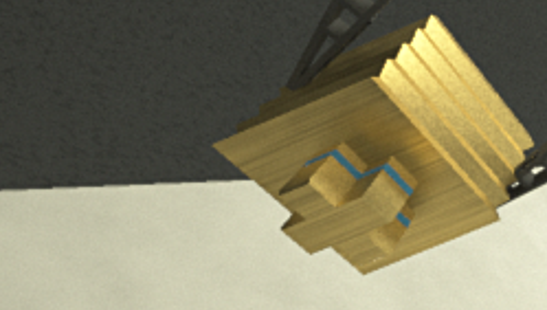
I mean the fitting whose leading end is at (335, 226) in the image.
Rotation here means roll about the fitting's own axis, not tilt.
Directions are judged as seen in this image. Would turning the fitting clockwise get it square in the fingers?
no
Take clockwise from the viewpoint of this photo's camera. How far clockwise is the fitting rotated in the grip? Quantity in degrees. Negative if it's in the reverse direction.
15
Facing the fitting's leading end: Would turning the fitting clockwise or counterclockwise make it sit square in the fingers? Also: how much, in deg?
15° counterclockwise
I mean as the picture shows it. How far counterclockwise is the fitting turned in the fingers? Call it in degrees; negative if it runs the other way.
-15
